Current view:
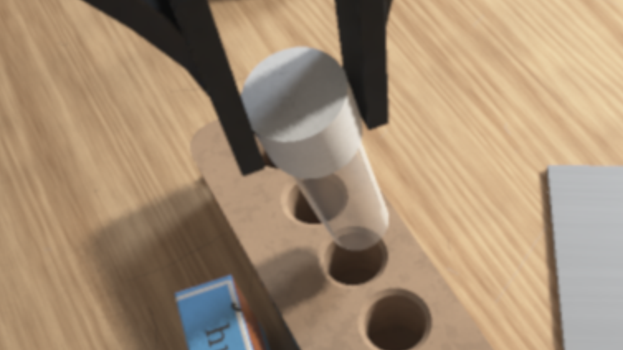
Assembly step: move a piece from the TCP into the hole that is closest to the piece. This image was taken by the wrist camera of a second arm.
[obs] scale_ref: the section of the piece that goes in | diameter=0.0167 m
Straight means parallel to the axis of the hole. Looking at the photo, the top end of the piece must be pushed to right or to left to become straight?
right
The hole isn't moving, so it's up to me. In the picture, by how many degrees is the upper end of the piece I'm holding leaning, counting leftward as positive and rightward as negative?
9°
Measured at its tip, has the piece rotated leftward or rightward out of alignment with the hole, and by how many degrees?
Rightward, 9°
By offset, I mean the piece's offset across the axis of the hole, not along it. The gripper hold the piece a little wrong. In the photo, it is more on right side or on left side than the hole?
Right side
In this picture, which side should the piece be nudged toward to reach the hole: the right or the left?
It should be nudged toward the left.
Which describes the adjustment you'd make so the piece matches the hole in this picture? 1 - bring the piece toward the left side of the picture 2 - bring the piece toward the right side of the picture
1
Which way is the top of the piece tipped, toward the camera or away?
toward
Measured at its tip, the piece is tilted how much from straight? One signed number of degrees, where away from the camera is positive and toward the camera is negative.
+5°
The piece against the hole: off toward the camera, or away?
away
